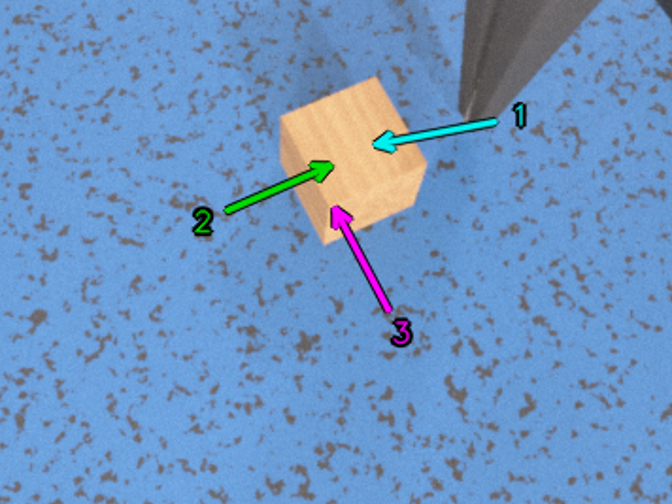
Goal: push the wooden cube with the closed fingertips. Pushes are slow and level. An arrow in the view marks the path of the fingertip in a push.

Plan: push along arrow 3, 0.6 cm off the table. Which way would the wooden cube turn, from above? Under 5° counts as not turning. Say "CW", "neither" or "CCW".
CW
